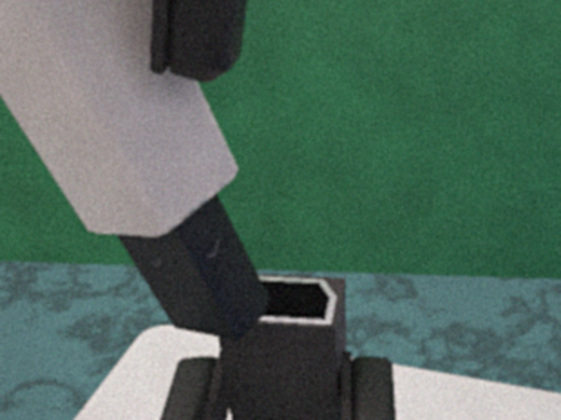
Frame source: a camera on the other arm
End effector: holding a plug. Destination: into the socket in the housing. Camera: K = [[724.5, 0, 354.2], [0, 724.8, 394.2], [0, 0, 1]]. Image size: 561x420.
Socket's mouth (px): [282, 299]
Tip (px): [227, 315]
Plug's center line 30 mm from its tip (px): [109, 105]
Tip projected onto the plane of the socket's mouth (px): [229, 331]
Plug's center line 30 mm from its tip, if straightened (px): [193, 92]
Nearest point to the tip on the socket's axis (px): [281, 283]

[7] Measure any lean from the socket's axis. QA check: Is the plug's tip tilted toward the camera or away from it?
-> The tip is tilted 5° toward the camera.

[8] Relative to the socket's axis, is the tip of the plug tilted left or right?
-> Right

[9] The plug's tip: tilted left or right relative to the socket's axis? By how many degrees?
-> Right, 19°

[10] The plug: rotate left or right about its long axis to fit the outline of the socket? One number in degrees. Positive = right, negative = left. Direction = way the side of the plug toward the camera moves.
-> 30

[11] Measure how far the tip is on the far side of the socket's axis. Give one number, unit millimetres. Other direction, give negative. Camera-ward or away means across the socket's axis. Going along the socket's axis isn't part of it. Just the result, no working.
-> -6.6
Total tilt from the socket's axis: 19°
